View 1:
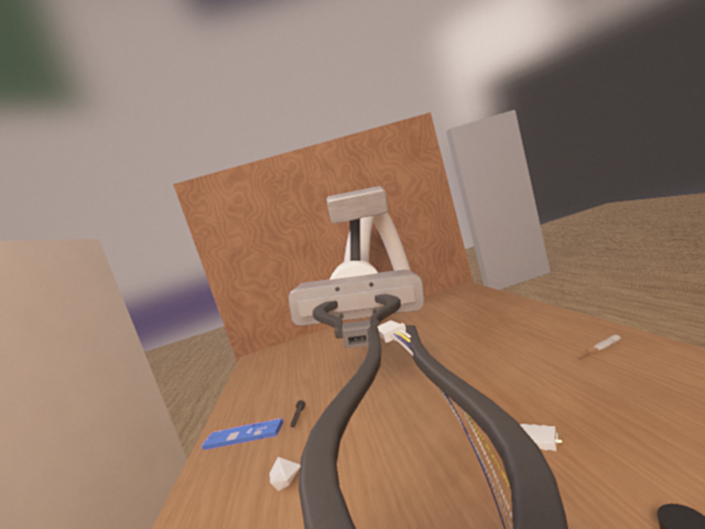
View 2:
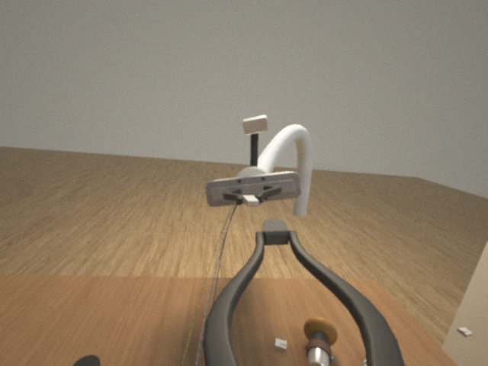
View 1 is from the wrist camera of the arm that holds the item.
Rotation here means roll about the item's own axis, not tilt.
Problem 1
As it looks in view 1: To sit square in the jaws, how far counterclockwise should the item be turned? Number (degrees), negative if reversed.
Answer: -16
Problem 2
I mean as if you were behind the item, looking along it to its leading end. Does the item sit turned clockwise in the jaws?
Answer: no
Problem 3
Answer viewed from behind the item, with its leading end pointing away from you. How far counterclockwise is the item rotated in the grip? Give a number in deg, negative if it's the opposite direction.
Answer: 16
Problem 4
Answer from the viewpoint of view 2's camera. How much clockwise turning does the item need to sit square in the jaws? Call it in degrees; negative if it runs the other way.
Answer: -16
